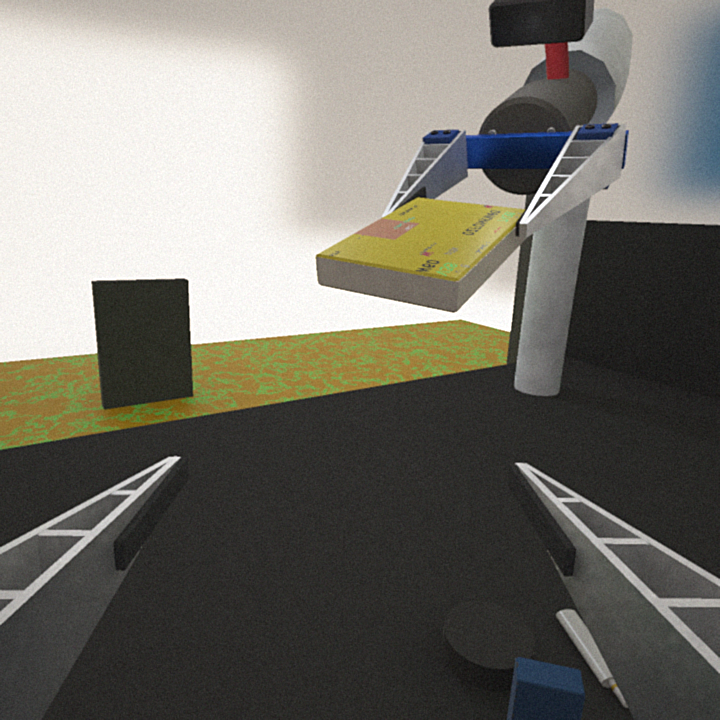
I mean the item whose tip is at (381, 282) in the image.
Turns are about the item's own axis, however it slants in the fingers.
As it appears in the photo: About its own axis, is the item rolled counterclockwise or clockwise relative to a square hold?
Clockwise
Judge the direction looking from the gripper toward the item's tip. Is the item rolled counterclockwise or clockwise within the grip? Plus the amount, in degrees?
4° counterclockwise
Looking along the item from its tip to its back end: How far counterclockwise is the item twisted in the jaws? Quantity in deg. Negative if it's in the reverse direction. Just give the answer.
-4
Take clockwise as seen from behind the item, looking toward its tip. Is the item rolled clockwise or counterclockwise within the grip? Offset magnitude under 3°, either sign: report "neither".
Counterclockwise
